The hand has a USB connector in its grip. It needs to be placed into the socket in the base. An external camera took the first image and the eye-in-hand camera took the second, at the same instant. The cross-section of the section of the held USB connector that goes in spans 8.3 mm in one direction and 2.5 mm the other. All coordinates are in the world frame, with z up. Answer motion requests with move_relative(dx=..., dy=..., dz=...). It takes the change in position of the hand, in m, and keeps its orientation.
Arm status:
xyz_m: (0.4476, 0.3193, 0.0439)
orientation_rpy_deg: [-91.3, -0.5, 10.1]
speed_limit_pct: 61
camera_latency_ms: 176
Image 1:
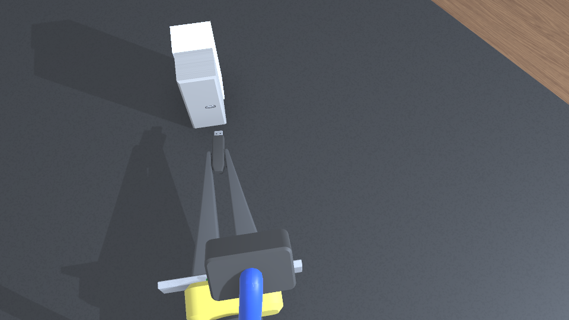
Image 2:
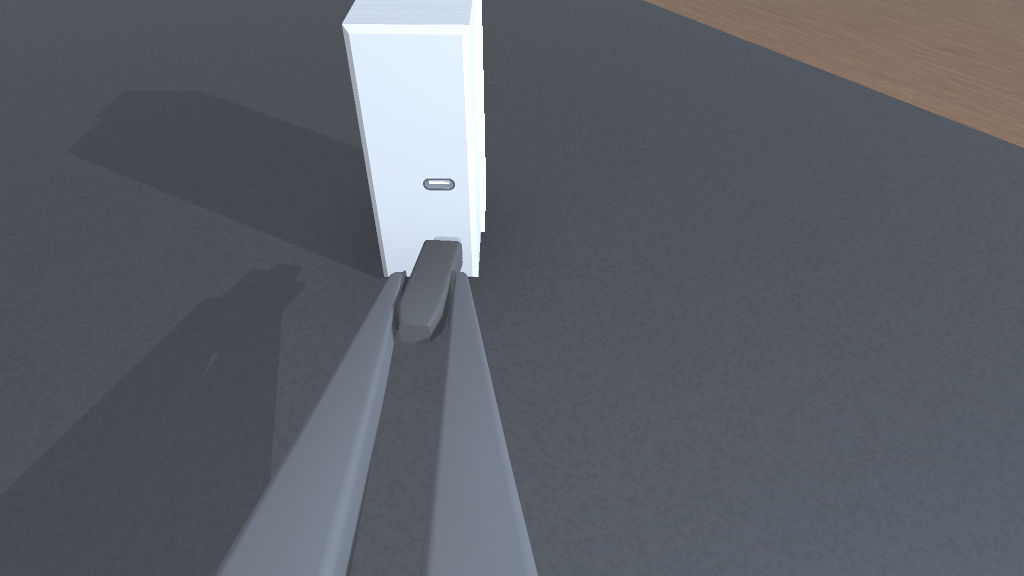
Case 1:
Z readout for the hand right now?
0.0439
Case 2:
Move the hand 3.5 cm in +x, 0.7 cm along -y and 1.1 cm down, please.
move_relative(dx=0.0350, dy=-0.0070, dz=-0.0110)
